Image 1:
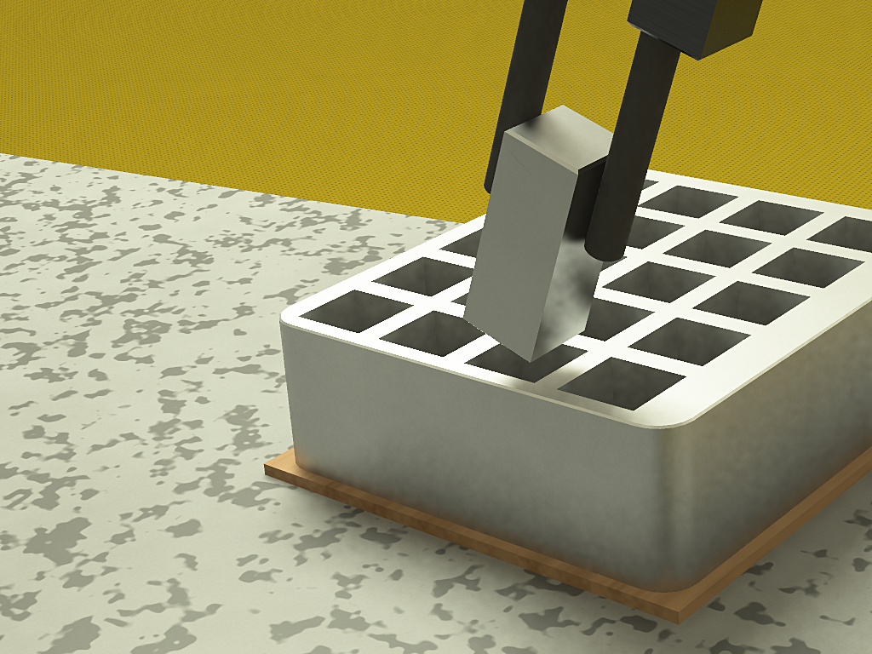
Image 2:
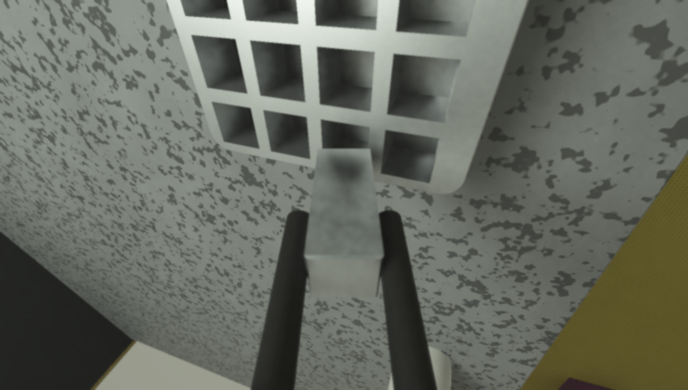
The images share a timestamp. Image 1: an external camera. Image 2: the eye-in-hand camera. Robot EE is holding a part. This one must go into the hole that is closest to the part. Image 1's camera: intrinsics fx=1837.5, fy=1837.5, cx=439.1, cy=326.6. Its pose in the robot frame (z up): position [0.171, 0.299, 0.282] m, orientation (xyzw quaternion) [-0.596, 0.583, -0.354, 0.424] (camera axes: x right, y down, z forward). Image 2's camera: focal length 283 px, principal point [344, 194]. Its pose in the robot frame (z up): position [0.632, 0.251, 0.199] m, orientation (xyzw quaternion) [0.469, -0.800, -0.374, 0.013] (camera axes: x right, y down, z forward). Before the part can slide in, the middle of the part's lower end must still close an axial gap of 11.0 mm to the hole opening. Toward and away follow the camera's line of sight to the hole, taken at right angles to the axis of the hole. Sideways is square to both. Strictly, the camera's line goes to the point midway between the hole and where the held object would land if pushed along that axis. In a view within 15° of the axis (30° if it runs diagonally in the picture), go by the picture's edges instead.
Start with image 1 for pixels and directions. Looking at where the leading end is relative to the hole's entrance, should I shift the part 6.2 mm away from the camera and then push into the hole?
No. Tilt the part's rear end 14° left and 13° away from the camera, pivoting on its leading end. Then make that move, and guide it straight in.
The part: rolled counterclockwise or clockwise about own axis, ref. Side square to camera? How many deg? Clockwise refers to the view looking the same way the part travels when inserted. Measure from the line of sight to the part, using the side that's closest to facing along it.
Clockwise, 31°
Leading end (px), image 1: [523, 326]
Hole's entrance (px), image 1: [526, 356]
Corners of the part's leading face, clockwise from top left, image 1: [466, 321], [517, 292], [579, 332], [529, 362]
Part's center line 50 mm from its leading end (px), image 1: [565, 157]
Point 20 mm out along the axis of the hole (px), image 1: [522, 284]
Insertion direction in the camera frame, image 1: [0.07, 0.92, 0.39]
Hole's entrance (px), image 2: [344, 145]
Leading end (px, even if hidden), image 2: [344, 169]
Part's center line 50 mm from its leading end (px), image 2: [344, 263]
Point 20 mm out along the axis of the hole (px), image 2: [328, 169]
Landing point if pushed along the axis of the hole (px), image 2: [351, 156]
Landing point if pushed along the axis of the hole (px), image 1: [525, 366]
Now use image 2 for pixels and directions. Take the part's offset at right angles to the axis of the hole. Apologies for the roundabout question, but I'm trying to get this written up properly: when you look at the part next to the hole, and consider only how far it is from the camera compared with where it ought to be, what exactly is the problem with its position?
It's too far from the camera
